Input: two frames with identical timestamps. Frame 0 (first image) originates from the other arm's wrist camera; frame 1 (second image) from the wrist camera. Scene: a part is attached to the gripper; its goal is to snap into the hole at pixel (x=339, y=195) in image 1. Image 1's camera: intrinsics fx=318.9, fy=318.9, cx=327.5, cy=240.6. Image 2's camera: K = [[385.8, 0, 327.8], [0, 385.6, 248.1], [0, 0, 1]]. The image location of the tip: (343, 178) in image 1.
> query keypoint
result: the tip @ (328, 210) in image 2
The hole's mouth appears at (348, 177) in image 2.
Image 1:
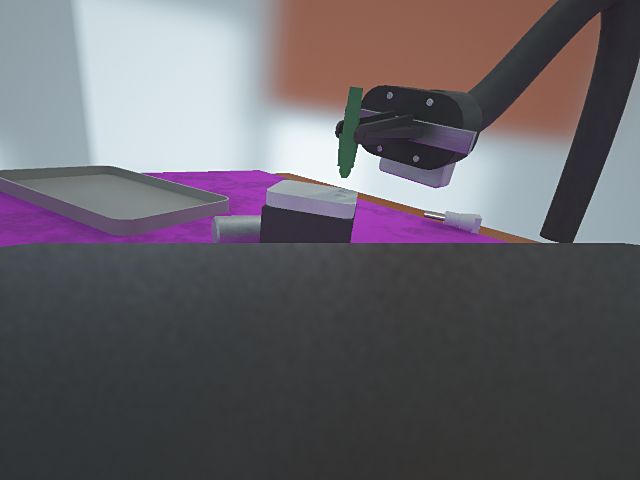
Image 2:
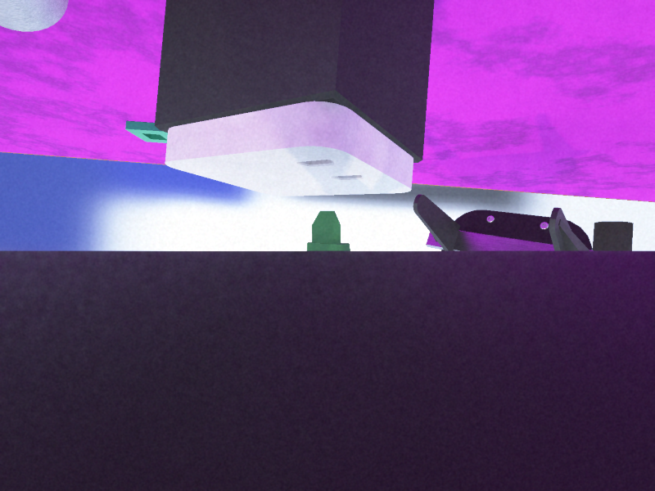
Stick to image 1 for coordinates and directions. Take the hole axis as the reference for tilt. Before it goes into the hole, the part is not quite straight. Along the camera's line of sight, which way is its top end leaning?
Toward the camera
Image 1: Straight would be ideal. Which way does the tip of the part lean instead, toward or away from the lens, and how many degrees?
Away from the lens, 9°
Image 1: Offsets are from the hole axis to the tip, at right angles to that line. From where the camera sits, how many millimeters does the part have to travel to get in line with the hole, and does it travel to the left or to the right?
1 mm, to the left
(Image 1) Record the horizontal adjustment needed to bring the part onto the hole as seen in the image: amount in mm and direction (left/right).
1 mm left
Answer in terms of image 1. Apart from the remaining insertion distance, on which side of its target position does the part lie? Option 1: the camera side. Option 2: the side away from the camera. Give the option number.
2
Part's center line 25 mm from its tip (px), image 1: (349, 140)
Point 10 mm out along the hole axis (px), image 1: (342, 180)
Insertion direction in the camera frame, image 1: [-0.13, 0.93, 0.34]
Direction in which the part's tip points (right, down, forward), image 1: [-0.11, 0.87, 0.47]
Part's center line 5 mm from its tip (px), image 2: (328, 230)
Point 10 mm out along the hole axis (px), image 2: (345, 214)
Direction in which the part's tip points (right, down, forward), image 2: [0.00, -1.00, -0.10]
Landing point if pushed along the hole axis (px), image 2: (331, 169)
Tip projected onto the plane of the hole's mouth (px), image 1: (341, 192)
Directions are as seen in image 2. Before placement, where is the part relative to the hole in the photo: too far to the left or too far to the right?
It's too far to the left.
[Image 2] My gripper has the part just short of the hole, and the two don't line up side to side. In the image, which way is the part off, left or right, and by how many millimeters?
Left, 5 mm
